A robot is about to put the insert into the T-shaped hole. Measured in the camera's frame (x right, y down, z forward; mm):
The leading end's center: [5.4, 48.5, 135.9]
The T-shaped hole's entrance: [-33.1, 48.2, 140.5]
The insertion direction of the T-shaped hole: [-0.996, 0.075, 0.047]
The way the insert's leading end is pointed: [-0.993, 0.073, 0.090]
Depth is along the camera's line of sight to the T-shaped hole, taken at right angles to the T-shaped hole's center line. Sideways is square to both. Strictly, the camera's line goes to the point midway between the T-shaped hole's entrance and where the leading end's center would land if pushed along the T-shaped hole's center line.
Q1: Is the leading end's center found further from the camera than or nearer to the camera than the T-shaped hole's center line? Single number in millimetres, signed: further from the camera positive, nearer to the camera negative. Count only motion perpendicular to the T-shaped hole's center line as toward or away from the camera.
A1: -1.6

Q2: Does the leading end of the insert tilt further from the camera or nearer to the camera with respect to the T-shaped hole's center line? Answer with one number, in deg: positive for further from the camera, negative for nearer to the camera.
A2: +2

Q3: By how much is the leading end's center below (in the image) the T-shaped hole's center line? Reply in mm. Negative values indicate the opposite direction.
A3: +3.9

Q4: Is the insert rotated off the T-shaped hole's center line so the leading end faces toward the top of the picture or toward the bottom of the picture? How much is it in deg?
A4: 1 deg up
